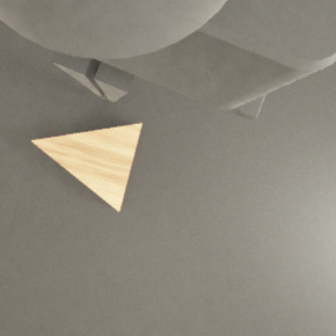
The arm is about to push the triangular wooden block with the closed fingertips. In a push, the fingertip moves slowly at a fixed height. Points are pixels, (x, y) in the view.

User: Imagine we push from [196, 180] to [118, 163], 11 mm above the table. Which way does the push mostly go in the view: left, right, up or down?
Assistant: left

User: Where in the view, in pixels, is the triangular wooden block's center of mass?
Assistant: [97, 158]

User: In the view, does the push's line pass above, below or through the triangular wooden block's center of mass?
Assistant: Through it

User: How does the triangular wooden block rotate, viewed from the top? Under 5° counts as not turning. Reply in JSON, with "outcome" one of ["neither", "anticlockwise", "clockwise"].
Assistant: {"outcome": "neither"}
